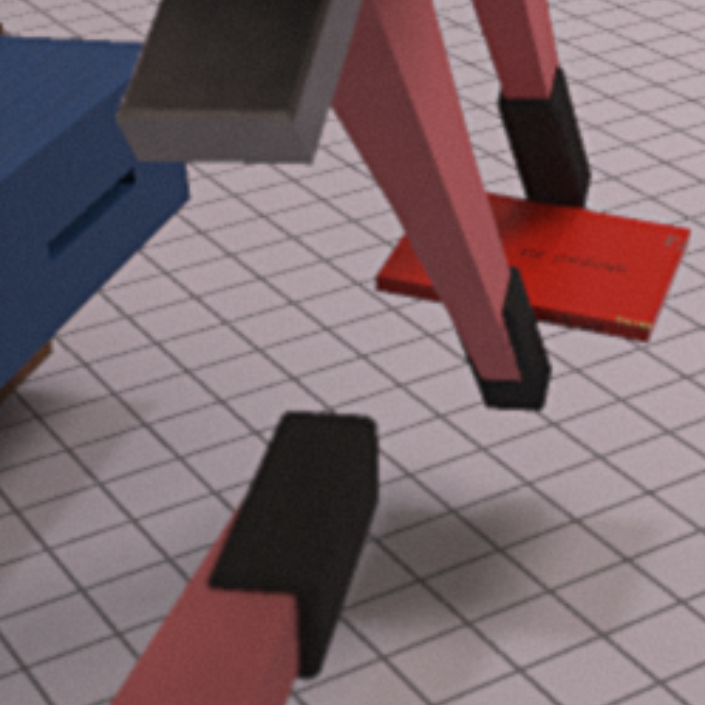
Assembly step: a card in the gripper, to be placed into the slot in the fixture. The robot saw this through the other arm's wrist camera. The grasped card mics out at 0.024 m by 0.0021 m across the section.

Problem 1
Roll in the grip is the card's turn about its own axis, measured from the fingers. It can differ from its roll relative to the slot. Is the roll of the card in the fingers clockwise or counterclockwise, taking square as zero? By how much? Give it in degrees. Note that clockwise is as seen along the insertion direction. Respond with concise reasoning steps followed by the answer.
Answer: Across its leading end, its midline runs from [406, 242] to [407, 226]
Square in the fingers, that would run from [407, 239] to [405, 229]
So it's rolled about 25° clockwise
Answer: clockwise, 25°
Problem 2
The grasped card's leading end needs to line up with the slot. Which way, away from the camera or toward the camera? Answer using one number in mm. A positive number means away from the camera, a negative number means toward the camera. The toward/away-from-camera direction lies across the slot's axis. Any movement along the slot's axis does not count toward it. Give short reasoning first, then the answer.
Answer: Leading end at [406, 234], slot at [93, 212]
Gap along the axis ≈ 40.1 mm
Pushed straight in, it lands at [92, 213]
Its miss has a component of 1.0 px toward the camera
Scale that way ≈ 3.66 px/mm
Offset = 1.0 / 3.66 = 0.3 mm
Answer: 0.3
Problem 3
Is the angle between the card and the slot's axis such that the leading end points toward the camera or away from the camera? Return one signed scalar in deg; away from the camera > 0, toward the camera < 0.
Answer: -3
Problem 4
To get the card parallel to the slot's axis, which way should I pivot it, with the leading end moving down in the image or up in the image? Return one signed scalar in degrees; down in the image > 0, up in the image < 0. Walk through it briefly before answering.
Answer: Leading end at [406, 234]
30 mm back along its center line: [653, 280]
If it were straight, that would be at [655, 250]
The difference has a component of 30.0 px down in the image
At about 8.64 px/mm, that's 30.0 / 8.64 = 3.5 mm
Its tail end leans asin(3.5 / 30) = 7° that way, so its leading end points up in the image
Answer: 7
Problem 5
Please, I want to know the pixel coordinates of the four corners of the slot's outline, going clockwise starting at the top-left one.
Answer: [47, 244], [133, 165], [136, 184], [50, 263]
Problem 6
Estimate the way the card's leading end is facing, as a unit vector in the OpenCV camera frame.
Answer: [-0.97, -0.18, 0.15]
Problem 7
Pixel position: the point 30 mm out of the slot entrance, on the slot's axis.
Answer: [326, 228]
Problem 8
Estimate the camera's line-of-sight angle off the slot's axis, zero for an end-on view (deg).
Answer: 64°
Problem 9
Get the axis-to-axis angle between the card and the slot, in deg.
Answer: 7°
